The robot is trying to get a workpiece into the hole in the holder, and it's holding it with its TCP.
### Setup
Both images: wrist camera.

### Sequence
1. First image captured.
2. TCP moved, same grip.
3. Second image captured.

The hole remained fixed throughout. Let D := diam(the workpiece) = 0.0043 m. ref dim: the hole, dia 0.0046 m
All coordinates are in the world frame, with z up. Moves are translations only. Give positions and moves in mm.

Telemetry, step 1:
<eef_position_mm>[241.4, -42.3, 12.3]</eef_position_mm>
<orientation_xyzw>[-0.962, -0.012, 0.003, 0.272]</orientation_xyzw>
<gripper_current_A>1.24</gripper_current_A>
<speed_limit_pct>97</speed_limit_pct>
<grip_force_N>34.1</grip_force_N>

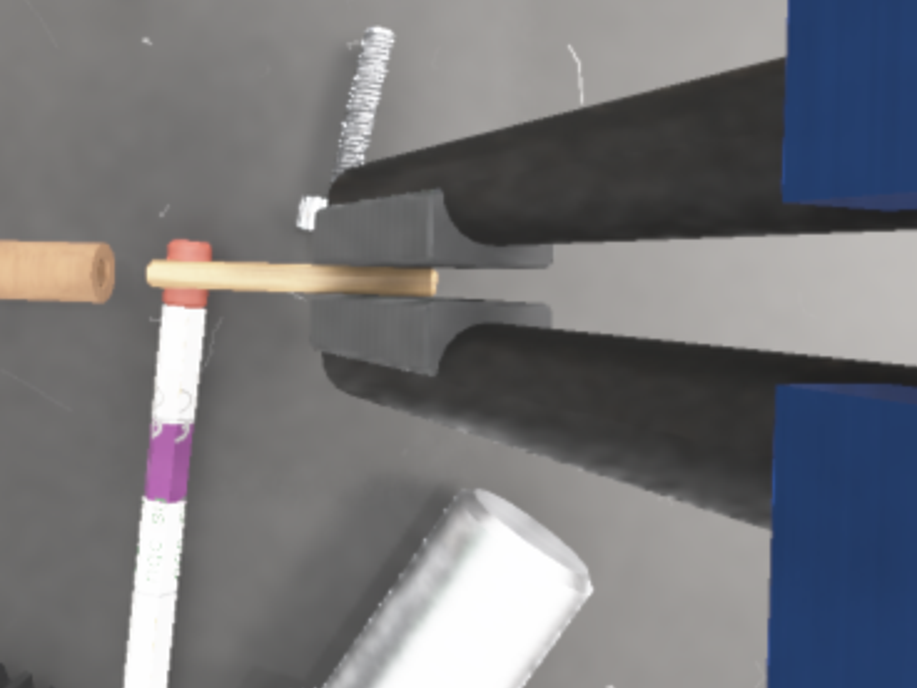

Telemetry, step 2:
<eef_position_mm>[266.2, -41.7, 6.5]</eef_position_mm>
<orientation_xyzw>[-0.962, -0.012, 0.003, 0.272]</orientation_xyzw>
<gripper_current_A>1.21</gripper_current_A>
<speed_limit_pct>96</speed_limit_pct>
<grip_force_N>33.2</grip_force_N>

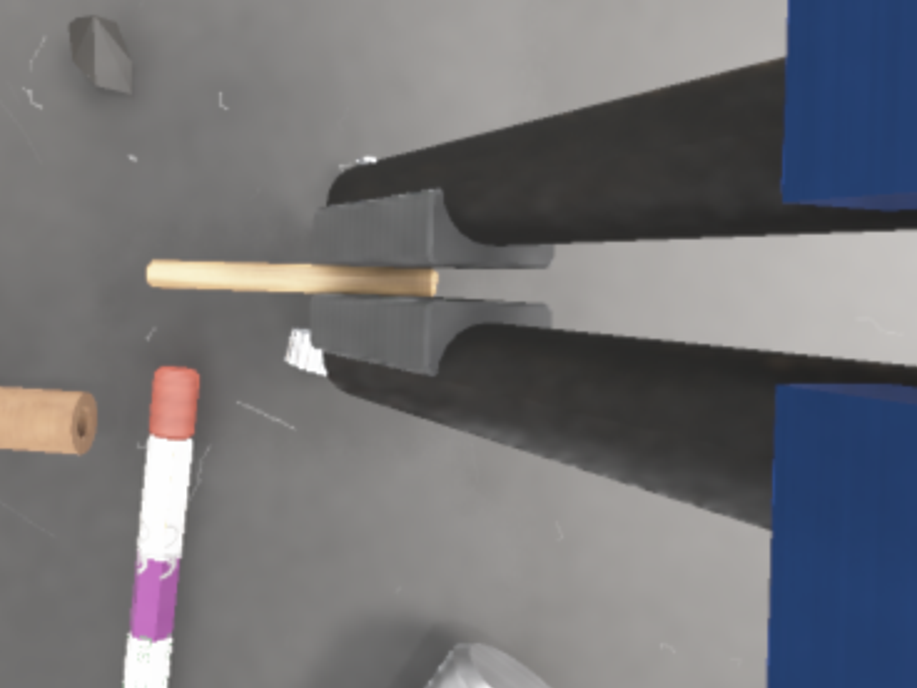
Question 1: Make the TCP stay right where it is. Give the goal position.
[266.2, -41.7, 6.5]
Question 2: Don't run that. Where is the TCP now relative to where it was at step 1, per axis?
[24.8, 0.6, -5.8]
